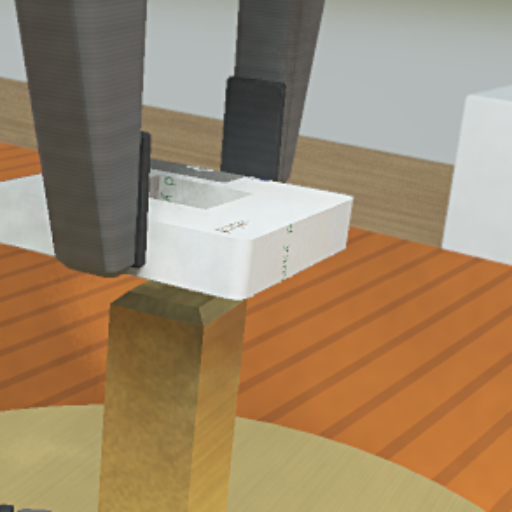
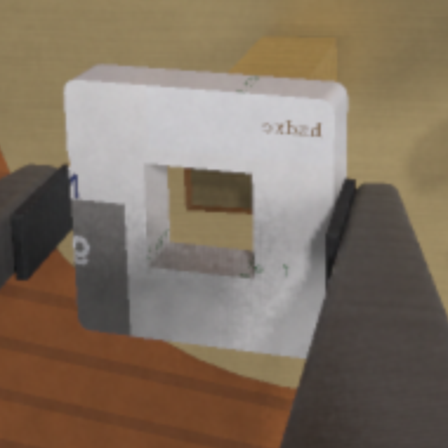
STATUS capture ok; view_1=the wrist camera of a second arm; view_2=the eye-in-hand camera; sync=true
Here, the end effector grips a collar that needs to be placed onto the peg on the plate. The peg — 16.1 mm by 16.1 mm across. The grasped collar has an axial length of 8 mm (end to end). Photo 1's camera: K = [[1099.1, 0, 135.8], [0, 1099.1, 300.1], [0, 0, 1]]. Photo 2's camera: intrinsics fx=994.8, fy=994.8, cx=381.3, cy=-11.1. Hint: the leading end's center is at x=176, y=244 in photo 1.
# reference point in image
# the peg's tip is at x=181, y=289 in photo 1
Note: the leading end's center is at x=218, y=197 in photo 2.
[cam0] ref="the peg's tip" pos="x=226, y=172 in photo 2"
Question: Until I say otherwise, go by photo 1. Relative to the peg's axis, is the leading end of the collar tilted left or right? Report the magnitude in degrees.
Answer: left, 1°
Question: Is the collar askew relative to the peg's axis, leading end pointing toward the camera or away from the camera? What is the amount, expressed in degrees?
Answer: toward, 3°
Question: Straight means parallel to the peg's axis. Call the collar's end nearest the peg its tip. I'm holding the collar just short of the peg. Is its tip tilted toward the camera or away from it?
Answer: Toward the camera.
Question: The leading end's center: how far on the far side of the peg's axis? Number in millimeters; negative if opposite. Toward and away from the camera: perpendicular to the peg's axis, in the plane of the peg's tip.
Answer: -0.4
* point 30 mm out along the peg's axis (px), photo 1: x=196, y=96
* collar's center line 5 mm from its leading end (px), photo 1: x=179, y=212
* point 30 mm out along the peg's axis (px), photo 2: x=160, y=261
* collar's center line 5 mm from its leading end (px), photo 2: x=207, y=211
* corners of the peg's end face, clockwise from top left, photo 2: x=189, y=136, x=261, y=139, x=263, y=209, x=192, y=205
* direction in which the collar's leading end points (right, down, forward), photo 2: [0.19, -0.22, 0.96]
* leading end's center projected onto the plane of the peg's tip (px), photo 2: x=232, y=179
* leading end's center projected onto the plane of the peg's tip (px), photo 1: x=172, y=289
